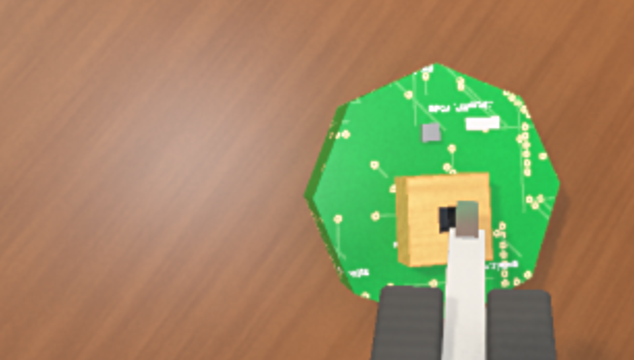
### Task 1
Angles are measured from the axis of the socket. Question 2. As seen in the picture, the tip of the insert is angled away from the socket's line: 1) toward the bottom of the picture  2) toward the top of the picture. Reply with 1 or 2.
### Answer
2
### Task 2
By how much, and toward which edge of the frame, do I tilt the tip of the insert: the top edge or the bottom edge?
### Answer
31° toward the bottom edge
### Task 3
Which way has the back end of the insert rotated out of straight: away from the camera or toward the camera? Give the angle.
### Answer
Toward the camera, 12°
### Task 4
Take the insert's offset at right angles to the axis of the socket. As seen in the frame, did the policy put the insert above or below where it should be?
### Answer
Above
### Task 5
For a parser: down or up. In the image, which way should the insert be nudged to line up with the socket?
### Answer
down
